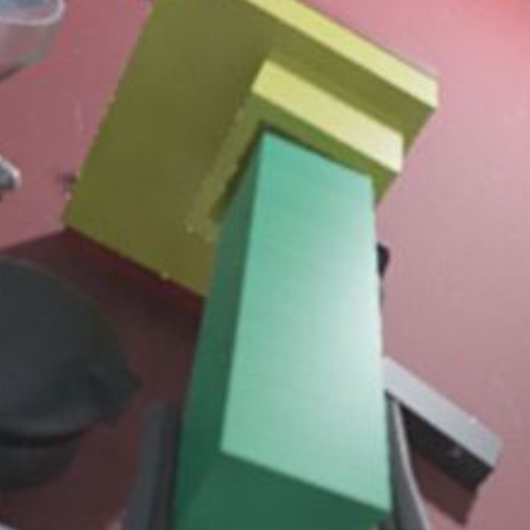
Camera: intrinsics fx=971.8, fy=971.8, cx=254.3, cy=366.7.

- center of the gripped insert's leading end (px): (293, 203)
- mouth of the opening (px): (286, 200)
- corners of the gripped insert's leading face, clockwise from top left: (264, 133), (371, 179), (320, 267), (220, 226)
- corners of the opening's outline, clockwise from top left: (261, 119), (370, 180), (310, 275), (207, 220)
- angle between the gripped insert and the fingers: 4.6°
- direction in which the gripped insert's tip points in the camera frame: [0.07, -0.62, 0.78]
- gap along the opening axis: 13 mm
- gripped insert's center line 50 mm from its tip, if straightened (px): (260, 321)
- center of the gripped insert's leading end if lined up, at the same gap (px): (279, 224)
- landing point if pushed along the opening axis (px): (300, 180)

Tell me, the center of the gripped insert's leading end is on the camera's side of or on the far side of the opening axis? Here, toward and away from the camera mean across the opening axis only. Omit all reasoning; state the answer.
camera's side

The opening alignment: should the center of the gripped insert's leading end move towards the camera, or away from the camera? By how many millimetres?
away, 5 mm

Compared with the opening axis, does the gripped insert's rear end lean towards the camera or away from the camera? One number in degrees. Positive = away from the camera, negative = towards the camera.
5.3

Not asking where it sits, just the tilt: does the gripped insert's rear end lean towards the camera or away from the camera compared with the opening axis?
away

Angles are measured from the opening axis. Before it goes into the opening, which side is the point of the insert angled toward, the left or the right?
It's angled toward the left.

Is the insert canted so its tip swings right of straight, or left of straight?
Left

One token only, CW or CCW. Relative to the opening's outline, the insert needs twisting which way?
CW

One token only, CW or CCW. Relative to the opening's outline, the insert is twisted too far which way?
CCW

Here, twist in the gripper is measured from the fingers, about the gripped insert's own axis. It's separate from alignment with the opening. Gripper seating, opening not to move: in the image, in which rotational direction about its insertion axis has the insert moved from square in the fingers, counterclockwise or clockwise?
Clockwise

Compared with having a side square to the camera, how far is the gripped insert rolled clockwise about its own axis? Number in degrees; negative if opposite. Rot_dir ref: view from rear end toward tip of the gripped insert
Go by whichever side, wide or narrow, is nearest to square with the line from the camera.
21.2
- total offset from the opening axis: 5 mm
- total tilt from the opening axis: 7.7°
